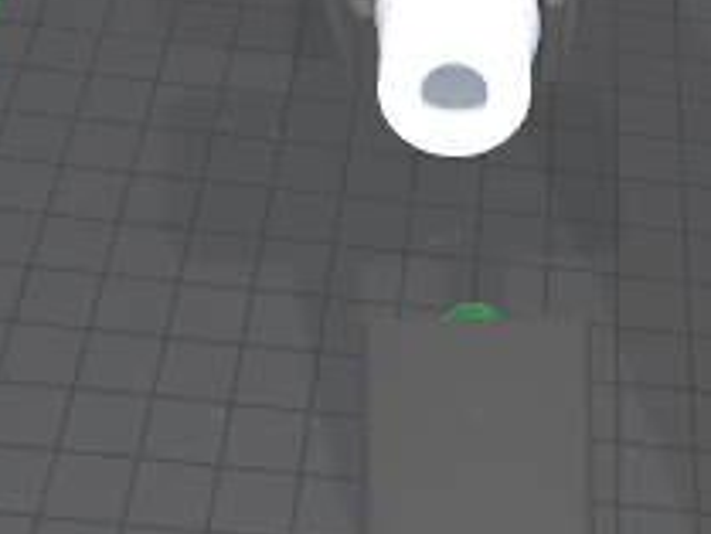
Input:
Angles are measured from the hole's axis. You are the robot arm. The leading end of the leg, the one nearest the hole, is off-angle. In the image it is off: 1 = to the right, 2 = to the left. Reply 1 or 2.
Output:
2
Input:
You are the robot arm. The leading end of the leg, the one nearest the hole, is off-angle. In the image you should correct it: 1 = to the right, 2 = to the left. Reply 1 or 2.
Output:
1
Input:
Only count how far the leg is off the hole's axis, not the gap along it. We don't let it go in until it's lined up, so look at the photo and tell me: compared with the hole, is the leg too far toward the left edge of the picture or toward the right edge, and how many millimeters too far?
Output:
Toward the right edge, 4.0 mm
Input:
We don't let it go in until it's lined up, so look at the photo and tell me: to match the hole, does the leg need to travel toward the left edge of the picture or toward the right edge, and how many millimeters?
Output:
Toward the left edge, 4.0 mm
